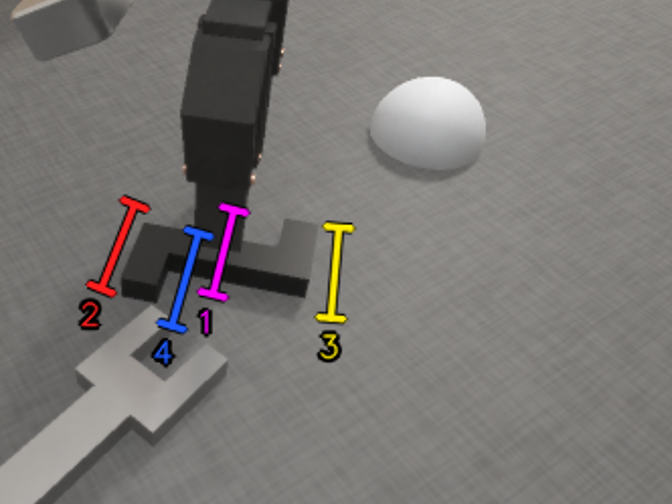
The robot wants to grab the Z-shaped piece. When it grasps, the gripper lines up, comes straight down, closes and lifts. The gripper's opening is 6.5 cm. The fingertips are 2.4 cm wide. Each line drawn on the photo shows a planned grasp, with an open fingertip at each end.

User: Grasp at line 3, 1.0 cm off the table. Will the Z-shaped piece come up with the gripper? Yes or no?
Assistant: No
